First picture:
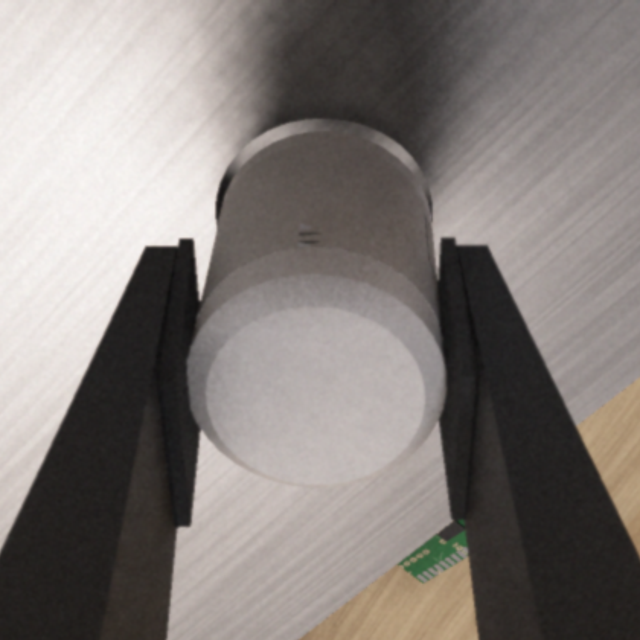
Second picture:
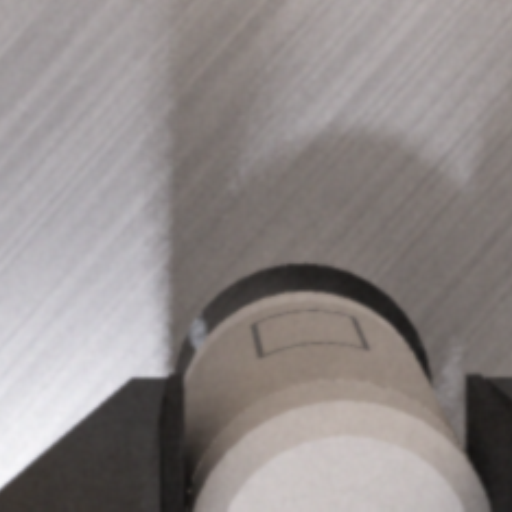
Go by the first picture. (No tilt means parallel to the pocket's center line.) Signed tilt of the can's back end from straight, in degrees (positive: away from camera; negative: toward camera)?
-5°

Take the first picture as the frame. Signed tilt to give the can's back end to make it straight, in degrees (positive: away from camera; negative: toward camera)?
+5°

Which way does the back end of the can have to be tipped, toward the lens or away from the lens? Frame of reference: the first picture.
Away from the lens

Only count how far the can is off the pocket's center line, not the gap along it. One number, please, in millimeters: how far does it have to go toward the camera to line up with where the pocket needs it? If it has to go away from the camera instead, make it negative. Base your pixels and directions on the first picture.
-1 mm

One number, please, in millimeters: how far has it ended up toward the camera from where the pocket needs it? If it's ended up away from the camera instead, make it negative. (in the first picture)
+1 mm

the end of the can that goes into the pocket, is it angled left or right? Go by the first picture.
right

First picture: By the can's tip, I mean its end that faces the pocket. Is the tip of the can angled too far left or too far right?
Too far right

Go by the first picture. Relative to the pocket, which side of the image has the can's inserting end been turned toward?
Right
